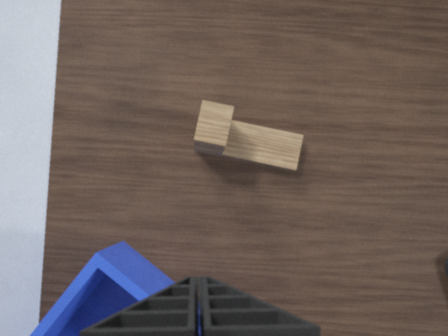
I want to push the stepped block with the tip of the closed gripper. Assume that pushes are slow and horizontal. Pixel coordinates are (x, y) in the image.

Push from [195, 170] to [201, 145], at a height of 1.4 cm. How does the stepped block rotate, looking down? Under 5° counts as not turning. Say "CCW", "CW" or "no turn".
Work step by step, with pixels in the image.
In the image, it goes mostly up.
The center of mass is at [232, 136].
The push's line passes left of the center of mass.
Pushing up, left of the center of mass, turns it clockwise.
Answer: CW
